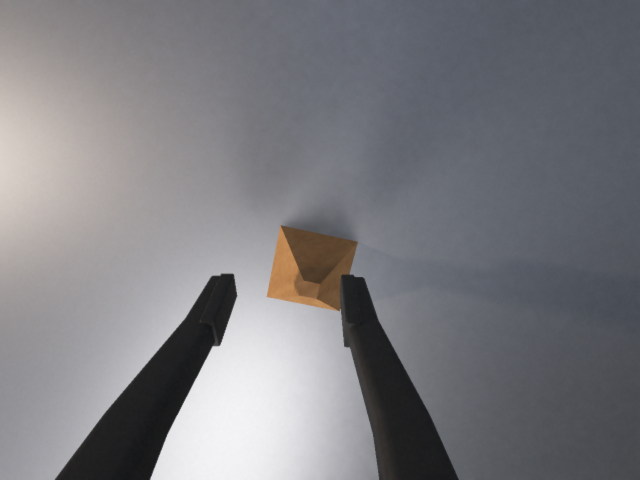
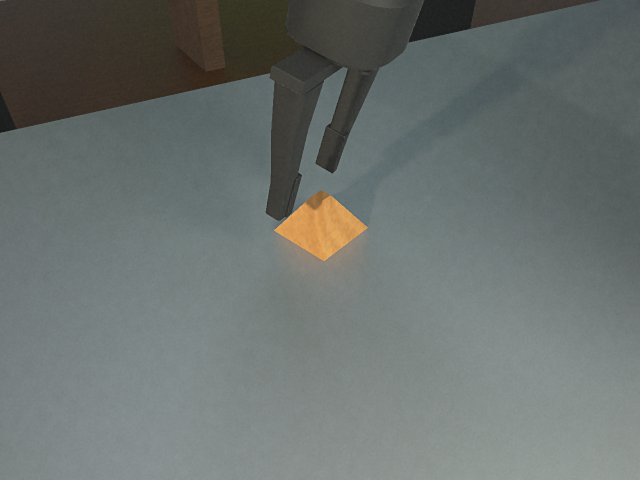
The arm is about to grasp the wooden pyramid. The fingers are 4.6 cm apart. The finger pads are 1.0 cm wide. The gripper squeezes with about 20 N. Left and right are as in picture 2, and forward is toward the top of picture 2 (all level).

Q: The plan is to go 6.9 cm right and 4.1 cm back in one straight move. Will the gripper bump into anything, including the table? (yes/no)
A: no
